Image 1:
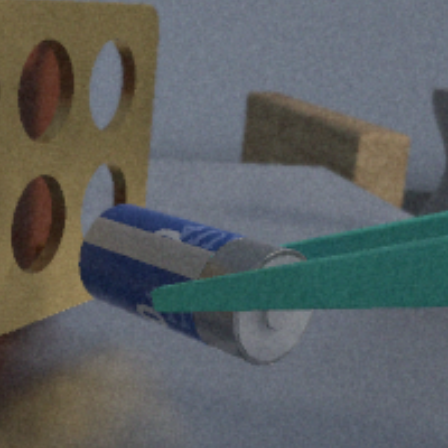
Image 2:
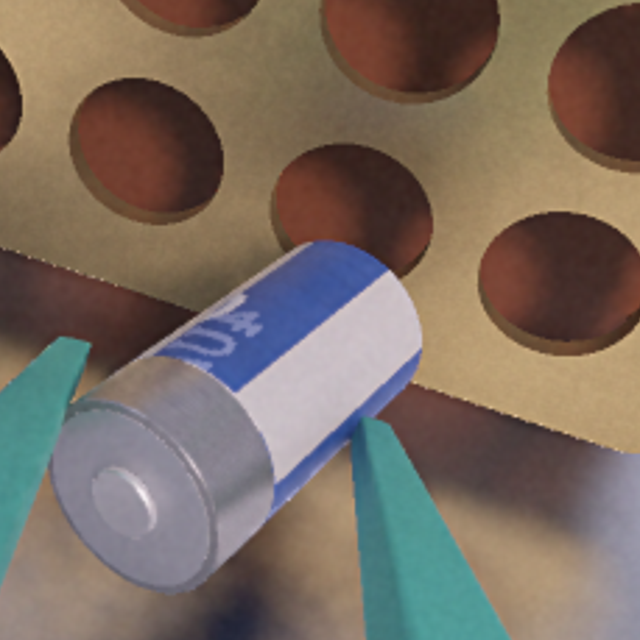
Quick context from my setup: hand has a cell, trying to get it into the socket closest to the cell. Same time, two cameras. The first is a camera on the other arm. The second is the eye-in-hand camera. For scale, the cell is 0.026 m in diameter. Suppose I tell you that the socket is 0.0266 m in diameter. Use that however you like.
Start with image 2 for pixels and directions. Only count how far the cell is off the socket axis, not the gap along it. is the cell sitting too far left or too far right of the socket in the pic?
too far right

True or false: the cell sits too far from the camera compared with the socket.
True

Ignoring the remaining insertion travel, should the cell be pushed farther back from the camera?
No.

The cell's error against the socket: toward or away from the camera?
Away

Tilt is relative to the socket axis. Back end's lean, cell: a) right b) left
b

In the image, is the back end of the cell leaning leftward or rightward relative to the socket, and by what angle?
Leftward, 19.4°
